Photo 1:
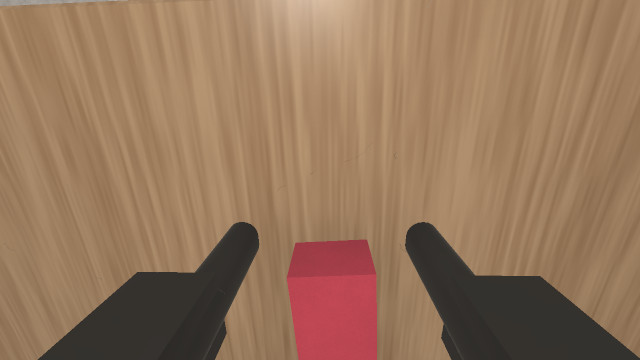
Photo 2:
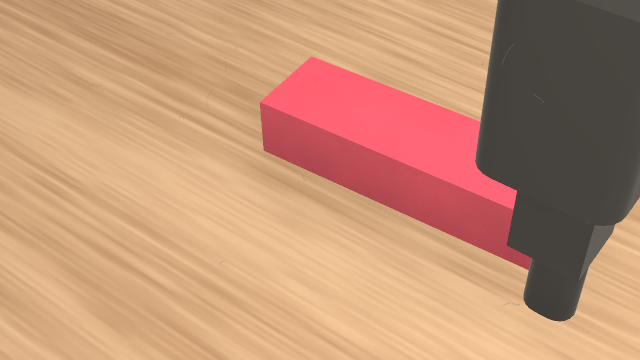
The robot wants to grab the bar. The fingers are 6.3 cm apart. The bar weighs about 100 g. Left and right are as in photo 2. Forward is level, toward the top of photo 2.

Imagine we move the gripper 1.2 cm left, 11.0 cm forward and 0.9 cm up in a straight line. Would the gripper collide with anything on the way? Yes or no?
Yes
